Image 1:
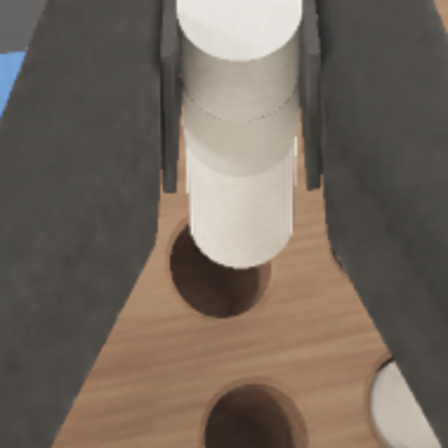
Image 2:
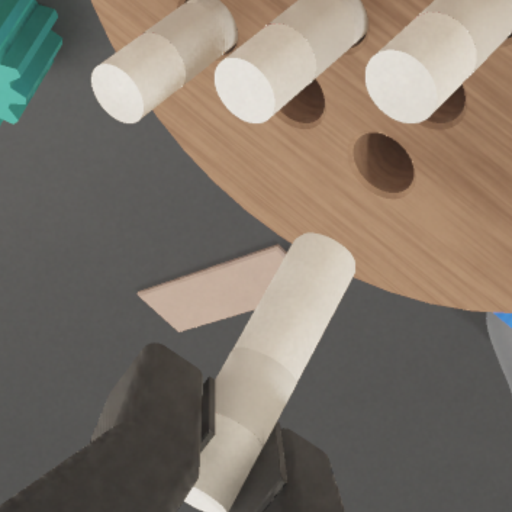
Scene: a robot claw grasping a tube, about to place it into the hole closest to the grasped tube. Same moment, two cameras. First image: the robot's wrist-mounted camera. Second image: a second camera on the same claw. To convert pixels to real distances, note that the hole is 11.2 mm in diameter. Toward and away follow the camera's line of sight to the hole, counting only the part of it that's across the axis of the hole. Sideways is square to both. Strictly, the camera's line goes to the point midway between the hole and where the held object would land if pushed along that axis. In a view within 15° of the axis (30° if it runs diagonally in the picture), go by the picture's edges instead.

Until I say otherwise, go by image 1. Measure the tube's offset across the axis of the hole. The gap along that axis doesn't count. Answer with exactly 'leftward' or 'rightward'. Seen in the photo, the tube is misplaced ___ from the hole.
leftward
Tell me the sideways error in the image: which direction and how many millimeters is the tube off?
Left, 3.2 mm
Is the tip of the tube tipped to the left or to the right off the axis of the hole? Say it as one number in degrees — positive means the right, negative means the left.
15
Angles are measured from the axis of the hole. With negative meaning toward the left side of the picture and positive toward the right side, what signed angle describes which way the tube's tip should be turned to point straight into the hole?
-15°
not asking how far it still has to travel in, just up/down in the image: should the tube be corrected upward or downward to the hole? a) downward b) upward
b
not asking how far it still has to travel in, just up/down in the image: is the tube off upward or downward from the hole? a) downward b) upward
a
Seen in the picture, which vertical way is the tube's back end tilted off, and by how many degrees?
Up, 10°
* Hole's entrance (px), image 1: (222, 263)
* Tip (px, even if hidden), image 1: (242, 222)
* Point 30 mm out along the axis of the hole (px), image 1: (299, 191)
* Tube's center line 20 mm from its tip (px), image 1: (240, 127)
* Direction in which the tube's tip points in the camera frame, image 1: [-0.02, 0.62, 0.78]
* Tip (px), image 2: (327, 252)
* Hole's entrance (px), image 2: (380, 165)
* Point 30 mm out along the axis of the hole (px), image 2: (275, 273)
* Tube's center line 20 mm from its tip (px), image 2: (266, 363)
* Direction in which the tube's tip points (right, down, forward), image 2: [0.45, -0.79, 0.42]
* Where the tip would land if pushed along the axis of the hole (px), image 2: (397, 178)
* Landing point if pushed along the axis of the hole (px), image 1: (193, 269)
